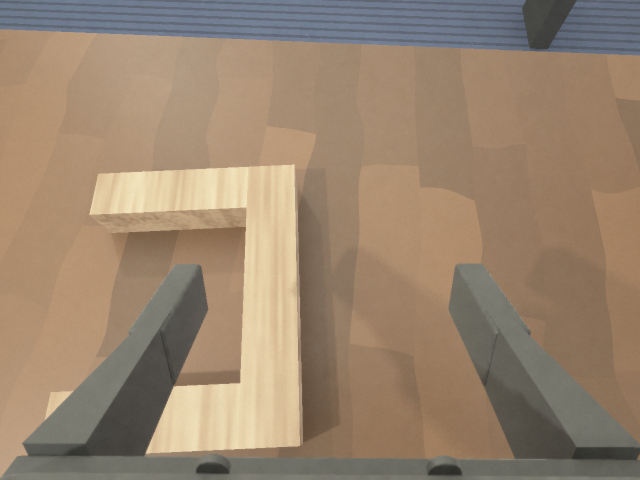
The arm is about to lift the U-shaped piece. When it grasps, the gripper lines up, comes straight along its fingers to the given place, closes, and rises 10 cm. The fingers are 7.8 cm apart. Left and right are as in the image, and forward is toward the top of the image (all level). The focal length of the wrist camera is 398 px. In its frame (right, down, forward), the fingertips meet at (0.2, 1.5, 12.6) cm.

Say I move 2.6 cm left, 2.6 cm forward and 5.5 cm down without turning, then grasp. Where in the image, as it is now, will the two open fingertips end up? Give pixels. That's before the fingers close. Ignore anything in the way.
(189, 269) and (354, 269)

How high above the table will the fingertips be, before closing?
1.3 cm

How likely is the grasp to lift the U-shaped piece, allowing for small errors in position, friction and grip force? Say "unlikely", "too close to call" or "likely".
likely

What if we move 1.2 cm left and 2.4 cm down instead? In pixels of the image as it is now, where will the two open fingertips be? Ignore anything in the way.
(191, 307) and (400, 307)

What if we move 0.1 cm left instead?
(201, 288) and (446, 287)

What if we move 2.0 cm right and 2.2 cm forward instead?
(272, 226) and (502, 225)

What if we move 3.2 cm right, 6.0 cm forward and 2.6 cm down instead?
(310, 173) and (489, 172)

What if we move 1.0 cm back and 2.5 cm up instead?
(172, 296) and (485, 296)

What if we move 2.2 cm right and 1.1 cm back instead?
(271, 323) and (527, 323)
